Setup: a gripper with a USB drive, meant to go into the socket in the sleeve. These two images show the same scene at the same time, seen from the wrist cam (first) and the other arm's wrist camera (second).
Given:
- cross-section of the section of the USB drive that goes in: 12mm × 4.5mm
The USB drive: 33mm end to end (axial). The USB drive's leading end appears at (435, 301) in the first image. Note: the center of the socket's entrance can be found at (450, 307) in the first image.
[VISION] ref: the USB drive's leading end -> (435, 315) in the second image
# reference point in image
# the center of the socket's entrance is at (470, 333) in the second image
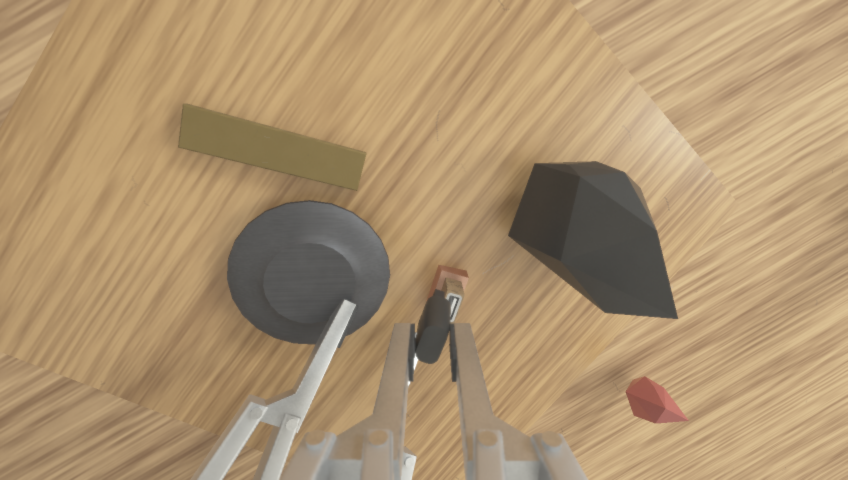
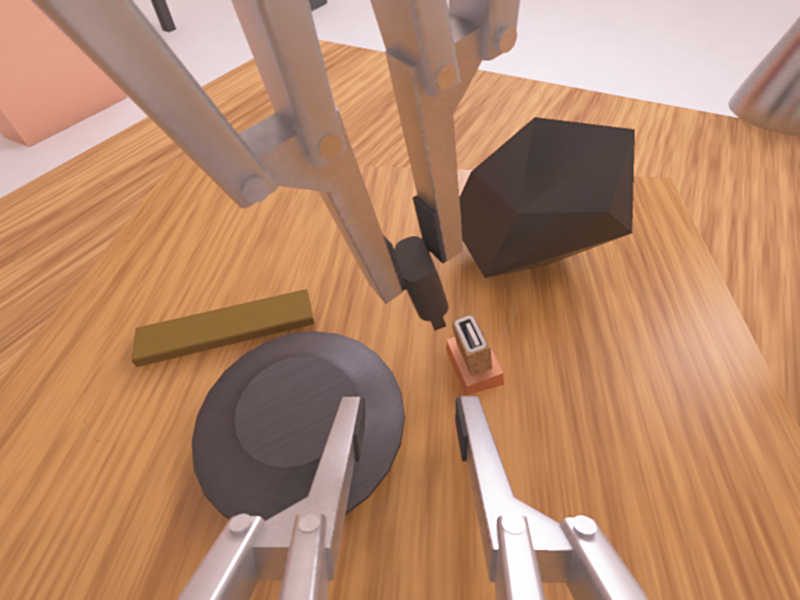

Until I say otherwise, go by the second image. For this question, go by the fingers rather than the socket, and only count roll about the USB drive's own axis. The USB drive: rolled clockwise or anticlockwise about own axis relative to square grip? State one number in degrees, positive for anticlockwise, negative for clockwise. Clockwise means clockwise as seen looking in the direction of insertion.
-20
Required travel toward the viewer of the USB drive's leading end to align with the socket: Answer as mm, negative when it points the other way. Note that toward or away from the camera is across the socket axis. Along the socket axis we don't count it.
3.9
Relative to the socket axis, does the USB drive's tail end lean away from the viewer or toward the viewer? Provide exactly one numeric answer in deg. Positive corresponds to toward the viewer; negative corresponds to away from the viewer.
4
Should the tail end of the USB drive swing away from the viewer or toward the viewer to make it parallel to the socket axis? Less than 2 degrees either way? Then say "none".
Away
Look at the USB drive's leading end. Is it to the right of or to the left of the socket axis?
Left
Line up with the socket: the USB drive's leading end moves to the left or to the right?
Right
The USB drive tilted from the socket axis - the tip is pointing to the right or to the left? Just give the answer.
Right
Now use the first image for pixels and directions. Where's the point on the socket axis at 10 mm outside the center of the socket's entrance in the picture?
(452, 317)
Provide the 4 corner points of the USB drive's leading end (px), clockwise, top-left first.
(435, 288), (444, 291), (435, 314), (426, 310)
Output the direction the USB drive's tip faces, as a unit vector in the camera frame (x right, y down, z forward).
[0.08, -0.32, 0.95]
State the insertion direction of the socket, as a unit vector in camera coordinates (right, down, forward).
[0.00, -0.28, 0.96]
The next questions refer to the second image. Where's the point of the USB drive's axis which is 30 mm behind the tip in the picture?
(415, 264)
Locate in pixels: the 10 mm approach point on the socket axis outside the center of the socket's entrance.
(467, 318)
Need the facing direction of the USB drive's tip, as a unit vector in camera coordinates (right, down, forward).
[0.26, 0.52, 0.82]
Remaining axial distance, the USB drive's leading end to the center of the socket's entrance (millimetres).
10.2 mm
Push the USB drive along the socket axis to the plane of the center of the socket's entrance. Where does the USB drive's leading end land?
(439, 330)
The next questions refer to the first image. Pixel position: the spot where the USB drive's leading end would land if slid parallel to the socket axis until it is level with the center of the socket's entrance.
(435, 291)
